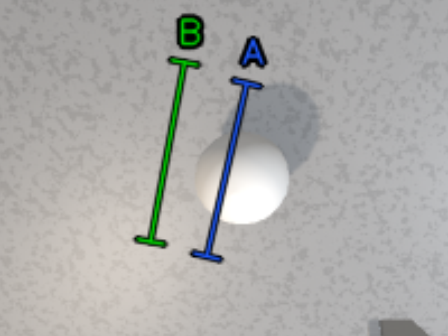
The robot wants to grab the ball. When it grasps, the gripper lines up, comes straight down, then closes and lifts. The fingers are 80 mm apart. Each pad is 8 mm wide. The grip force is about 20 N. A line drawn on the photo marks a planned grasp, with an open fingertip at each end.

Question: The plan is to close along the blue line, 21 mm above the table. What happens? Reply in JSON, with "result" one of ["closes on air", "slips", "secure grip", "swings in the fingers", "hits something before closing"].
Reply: {"result": "secure grip"}
